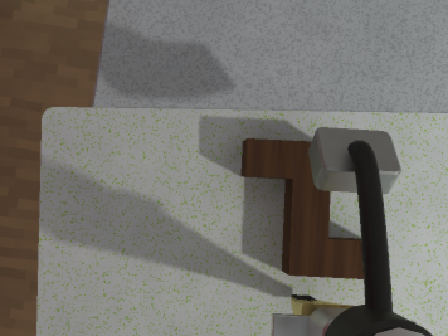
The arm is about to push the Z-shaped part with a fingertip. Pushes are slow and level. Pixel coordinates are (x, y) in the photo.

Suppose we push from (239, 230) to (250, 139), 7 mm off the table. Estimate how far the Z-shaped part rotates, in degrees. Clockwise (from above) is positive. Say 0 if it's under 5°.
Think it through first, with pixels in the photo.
In the photo, it goes mostly up.
The center of mass is at (306, 208).
The push's line passes left of the center of mass.
Pushing up, left of the center of mass, turns it clockwise.
Answer: 20
